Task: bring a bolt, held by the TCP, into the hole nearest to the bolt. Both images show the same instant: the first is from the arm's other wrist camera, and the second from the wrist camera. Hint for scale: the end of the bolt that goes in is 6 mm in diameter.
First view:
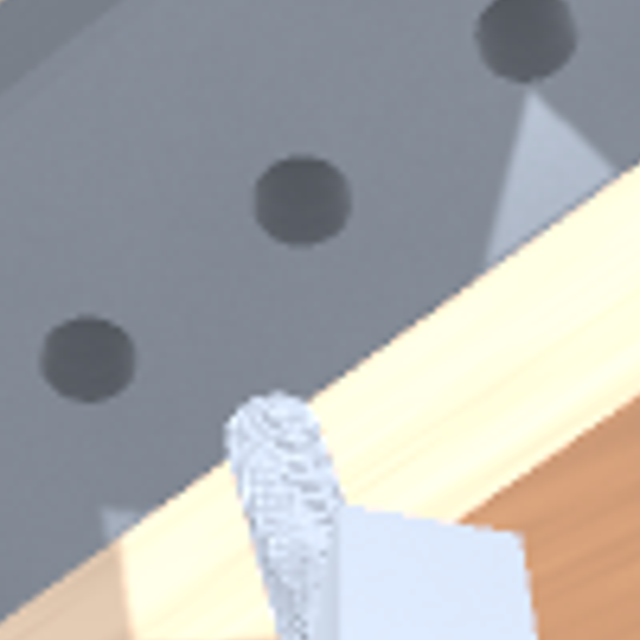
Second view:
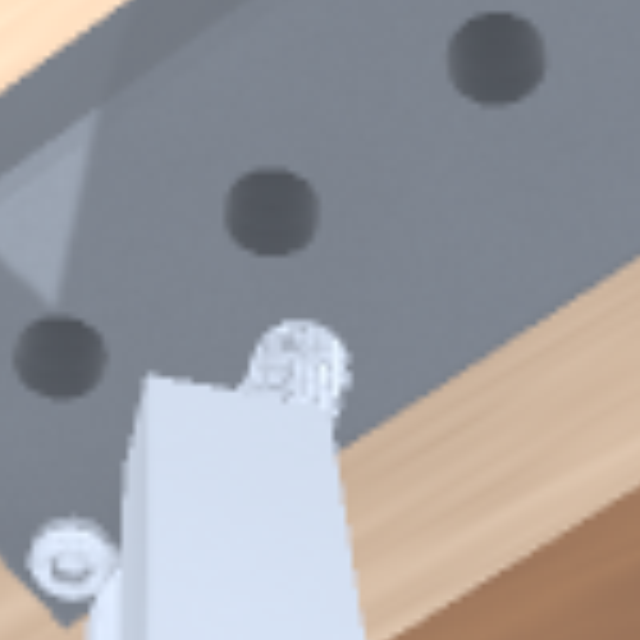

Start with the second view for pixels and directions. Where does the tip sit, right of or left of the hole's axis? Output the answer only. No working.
Right
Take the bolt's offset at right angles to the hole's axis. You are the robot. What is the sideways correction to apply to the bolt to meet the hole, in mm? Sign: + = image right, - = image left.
-2.5 mm
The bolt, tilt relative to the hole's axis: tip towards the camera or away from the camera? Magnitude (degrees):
Can't tell exactly from this view: probably between 25° towards and 5° away. I'd look again from closer, or from another side.
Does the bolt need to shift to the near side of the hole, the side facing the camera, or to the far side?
far
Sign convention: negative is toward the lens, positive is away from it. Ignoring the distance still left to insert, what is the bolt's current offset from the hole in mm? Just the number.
-2.6
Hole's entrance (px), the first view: (302, 201)
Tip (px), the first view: (271, 433)
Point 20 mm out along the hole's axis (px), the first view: (311, 351)
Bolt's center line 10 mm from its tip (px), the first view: (301, 531)
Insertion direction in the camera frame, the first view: [-0.06, -0.44, 0.90]
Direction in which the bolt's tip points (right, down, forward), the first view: [-0.21, -0.45, 0.87]
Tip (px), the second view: (303, 363)
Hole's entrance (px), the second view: (271, 213)
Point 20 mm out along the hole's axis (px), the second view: (262, 354)
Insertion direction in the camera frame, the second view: [0.06, -0.37, 0.93]
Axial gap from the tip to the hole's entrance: 25.3 mm
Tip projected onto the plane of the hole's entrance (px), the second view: (309, 181)
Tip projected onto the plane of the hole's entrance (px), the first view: (264, 234)
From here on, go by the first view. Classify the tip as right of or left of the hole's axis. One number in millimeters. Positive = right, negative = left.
-2.7
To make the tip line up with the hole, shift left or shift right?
Right
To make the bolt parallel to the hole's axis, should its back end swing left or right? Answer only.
Left
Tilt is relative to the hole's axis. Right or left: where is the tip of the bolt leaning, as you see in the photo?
left
